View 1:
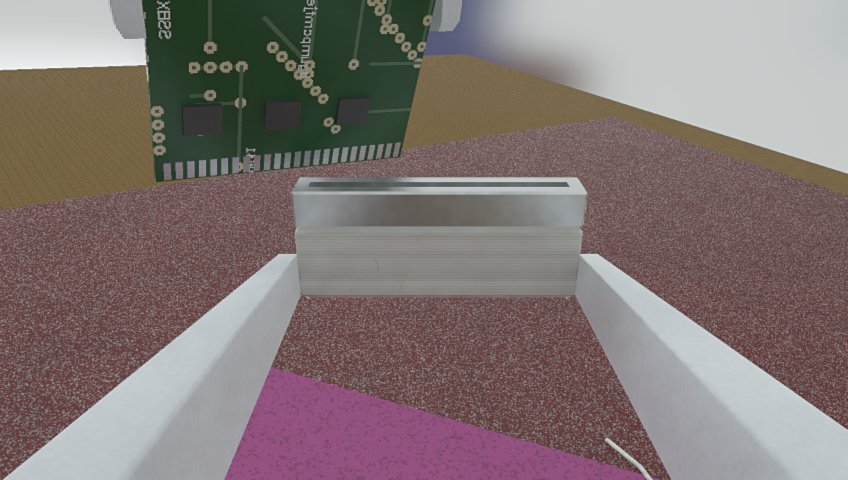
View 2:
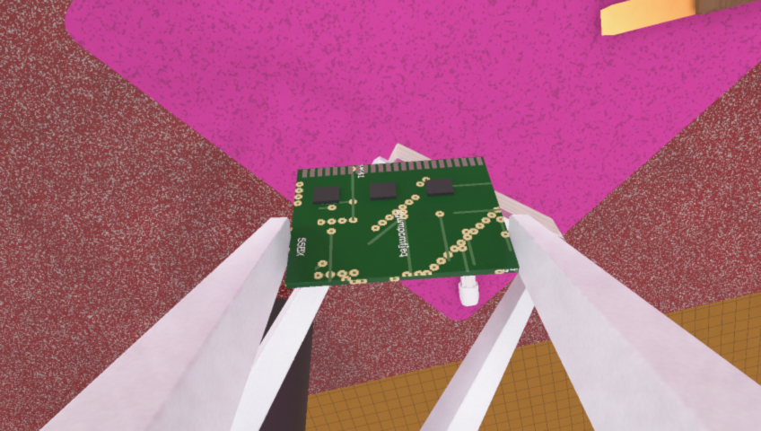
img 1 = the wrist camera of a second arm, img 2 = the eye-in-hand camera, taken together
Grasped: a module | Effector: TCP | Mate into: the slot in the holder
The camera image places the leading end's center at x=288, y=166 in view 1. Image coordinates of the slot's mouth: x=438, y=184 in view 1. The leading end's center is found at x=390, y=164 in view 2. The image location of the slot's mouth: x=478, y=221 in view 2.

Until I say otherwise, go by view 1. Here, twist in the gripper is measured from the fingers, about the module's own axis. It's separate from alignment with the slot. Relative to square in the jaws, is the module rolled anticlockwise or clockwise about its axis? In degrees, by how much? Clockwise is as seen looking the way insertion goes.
anticlockwise, 2°
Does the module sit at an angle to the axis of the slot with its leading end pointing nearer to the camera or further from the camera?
further
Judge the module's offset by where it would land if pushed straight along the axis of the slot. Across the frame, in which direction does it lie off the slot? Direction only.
left
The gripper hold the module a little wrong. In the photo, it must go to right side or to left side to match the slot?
Right side
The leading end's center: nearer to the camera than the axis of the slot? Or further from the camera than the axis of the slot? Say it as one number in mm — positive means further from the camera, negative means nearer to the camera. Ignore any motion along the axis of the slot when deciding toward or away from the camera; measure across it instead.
7.2
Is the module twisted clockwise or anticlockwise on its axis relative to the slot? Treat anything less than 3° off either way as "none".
anticlockwise
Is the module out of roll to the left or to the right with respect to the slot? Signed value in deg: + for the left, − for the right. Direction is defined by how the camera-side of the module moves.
-29
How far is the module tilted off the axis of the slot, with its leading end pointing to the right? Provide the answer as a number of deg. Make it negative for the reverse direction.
-11
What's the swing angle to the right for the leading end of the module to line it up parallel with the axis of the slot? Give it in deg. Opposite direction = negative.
11
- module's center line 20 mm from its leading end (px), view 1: x=297, y=74
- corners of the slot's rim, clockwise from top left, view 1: x=310, y=182, x=567, y=182, x=569, y=186, x=307, y=186
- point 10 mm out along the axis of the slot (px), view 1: x=439, y=134
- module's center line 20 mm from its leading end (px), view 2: x=395, y=213
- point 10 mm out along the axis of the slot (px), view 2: x=483, y=236
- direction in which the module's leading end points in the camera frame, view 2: [-0.05, -0.65, 0.76]
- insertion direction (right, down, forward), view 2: [0.04, -0.39, 0.92]
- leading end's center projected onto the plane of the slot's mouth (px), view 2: x=390, y=162
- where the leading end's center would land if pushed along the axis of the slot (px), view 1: x=289, y=176
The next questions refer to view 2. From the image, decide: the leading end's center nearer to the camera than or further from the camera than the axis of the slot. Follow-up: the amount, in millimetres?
nearer, 20.8 mm
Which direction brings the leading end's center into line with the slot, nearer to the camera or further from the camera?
further
